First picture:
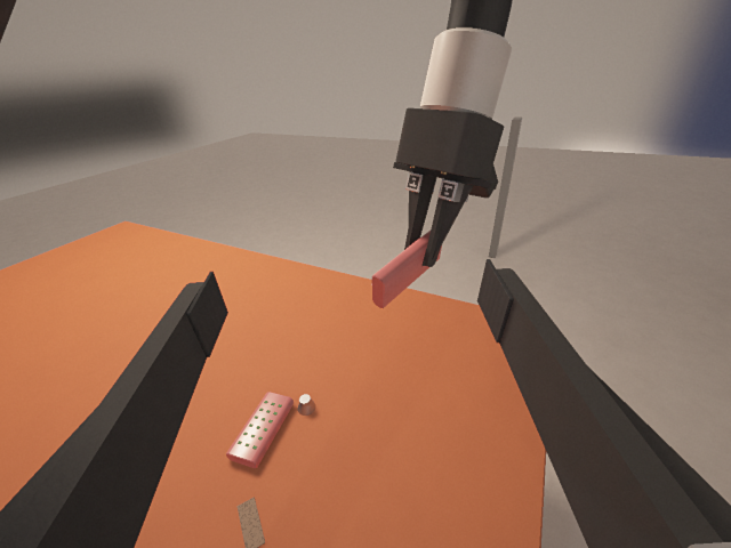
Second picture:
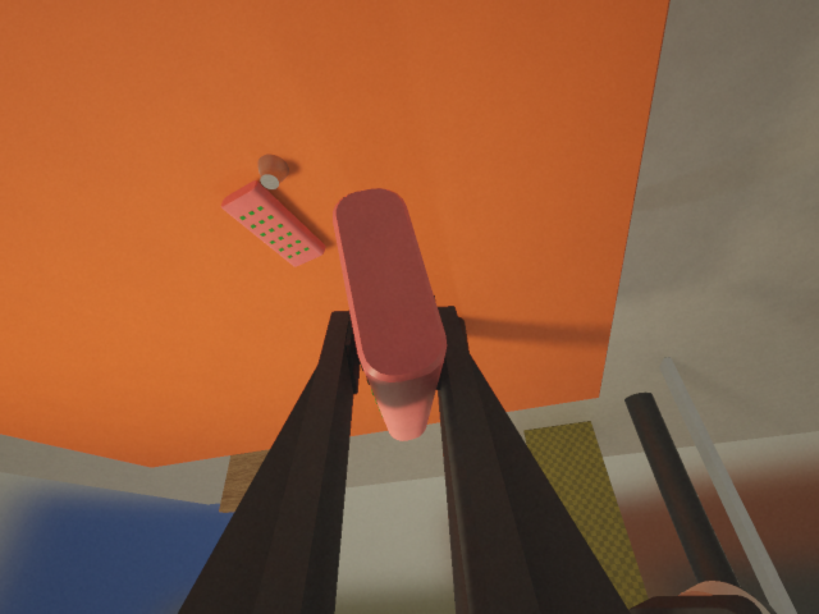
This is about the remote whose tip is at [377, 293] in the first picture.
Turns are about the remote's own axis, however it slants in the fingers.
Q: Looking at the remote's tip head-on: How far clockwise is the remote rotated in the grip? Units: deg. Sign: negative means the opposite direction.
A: 11
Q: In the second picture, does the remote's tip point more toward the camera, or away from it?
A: Away
